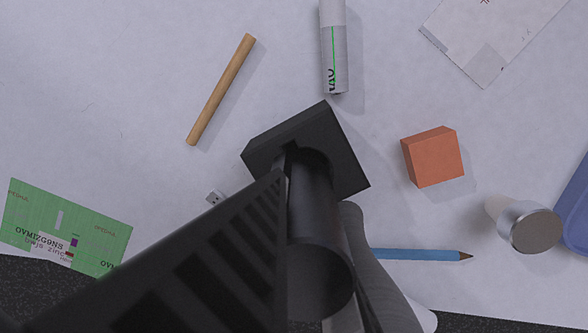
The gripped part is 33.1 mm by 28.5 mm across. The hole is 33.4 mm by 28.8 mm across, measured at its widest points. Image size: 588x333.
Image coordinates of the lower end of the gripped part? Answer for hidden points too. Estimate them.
(302, 182)

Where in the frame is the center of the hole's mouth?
(304, 174)

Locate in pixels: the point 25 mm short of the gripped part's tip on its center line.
(303, 204)

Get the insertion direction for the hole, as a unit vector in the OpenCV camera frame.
[0.02, -0.30, 0.95]

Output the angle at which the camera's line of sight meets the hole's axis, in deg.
20

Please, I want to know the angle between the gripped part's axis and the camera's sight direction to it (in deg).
22

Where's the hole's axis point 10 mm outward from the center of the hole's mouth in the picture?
(305, 181)

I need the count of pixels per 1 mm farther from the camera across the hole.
1.8

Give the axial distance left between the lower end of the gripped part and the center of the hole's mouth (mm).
8

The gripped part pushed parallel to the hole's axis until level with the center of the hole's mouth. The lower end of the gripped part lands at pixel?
(302, 176)

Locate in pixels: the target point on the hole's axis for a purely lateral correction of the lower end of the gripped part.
(305, 180)

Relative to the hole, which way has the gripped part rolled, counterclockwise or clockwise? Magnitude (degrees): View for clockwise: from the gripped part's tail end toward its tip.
7 deg counterclockwise

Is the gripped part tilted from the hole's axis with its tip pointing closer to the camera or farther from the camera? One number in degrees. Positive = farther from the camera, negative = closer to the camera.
-1

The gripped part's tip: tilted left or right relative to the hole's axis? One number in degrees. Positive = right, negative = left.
0
